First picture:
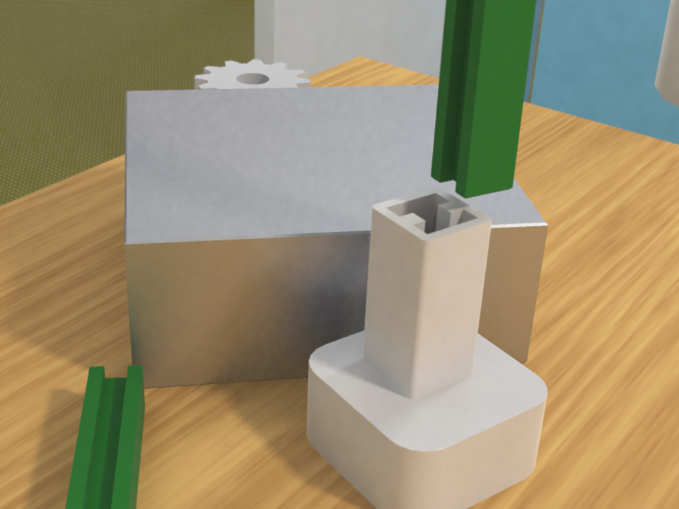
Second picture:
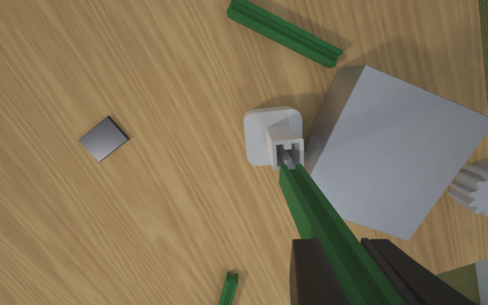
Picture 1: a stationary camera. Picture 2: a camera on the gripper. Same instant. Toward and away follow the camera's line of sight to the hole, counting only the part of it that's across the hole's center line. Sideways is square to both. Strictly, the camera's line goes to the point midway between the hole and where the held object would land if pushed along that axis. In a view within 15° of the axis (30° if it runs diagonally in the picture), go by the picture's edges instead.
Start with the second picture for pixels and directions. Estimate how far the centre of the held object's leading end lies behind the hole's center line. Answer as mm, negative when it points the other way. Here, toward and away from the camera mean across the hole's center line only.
10.2
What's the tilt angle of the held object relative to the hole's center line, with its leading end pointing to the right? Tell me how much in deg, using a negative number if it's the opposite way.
-1
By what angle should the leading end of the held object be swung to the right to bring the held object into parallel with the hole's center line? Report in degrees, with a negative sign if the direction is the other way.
1
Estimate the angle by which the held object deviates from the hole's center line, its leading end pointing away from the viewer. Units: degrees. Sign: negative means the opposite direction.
-2
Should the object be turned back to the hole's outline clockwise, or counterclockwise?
counterclockwise
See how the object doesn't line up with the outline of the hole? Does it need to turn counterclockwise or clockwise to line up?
counterclockwise
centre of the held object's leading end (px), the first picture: (471, 184)
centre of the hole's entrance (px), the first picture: (431, 212)
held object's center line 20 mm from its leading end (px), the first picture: (479, 104)
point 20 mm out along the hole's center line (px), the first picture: (439, 134)
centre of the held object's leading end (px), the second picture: (289, 173)
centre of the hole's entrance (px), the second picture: (288, 154)
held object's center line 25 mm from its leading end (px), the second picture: (300, 192)
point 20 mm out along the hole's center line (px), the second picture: (294, 165)
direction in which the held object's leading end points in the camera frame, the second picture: [-0.04, -0.33, 0.94]
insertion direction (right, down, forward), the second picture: [0.00, -0.31, 0.95]
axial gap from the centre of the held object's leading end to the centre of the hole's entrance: 4.9 mm
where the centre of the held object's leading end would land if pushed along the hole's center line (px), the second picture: (288, 170)
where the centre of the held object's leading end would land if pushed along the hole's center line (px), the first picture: (468, 202)
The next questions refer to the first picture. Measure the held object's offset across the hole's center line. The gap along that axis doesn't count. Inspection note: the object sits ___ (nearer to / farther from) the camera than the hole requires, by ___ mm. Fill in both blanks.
Farther from, 7.5 mm
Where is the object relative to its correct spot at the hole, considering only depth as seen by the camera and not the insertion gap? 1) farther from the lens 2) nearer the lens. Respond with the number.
1
